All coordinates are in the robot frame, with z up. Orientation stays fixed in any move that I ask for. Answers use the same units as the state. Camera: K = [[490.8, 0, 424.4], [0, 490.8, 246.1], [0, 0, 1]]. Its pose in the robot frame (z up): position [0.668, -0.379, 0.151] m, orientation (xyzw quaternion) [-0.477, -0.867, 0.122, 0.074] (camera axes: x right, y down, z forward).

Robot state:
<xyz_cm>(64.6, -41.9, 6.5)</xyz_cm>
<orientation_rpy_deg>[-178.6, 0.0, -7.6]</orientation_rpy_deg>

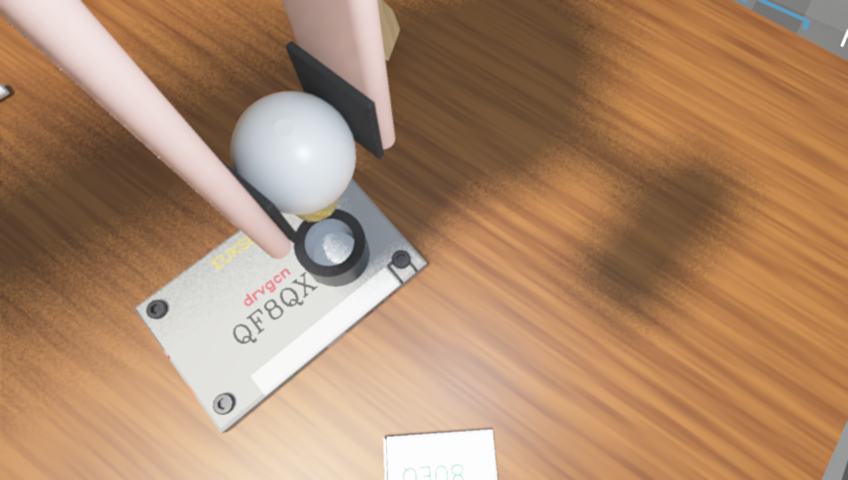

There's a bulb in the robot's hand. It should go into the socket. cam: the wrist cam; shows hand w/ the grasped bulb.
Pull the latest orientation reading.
[-178.6, 0.0, -7.6]
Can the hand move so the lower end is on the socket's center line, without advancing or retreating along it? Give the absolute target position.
(64.9, -41.8, 6.5)
